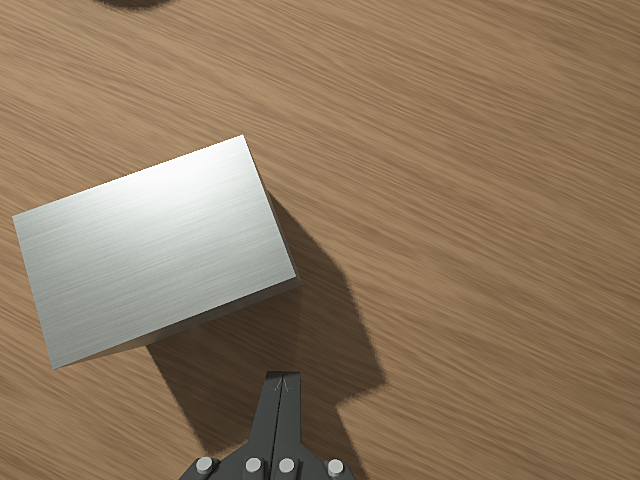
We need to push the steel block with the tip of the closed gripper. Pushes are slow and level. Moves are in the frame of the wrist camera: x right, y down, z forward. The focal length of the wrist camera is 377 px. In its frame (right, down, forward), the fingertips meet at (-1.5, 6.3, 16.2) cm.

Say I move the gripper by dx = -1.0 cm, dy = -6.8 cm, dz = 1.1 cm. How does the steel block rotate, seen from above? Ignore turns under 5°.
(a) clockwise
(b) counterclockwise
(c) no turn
b
